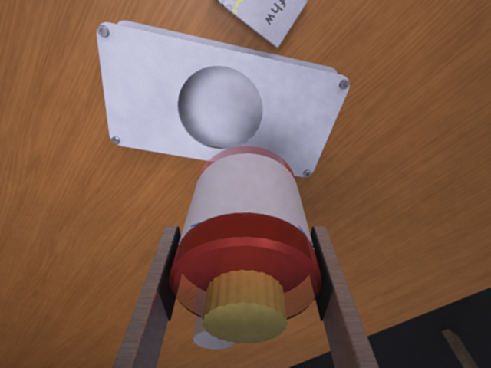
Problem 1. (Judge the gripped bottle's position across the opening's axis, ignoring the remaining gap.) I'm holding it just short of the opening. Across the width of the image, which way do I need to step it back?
To the left.

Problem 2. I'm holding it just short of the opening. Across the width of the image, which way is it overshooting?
To the right.

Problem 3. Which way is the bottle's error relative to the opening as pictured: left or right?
Right

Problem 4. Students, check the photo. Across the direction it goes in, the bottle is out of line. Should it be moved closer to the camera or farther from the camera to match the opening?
Closer

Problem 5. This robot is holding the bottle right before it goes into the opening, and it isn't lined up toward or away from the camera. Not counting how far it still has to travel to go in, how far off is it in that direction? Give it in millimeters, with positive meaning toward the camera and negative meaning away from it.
-22 mm

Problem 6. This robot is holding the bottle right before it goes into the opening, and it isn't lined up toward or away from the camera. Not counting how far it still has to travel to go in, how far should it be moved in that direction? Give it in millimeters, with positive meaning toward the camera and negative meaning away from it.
+22 mm
